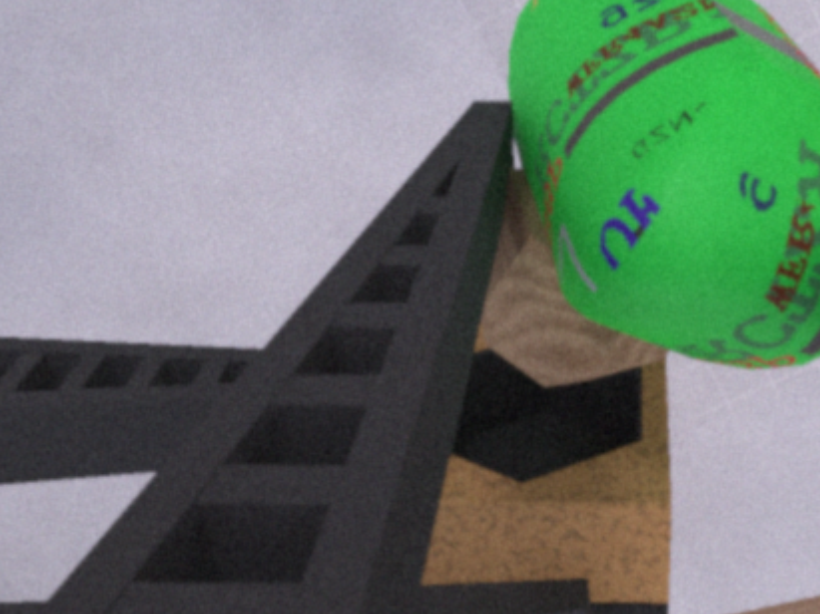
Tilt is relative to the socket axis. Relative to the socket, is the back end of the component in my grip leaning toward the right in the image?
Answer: Yes

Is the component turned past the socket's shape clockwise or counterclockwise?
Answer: counterclockwise

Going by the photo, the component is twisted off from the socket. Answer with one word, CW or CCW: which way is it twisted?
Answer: CCW

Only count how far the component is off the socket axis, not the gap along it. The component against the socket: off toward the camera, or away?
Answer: toward the camera
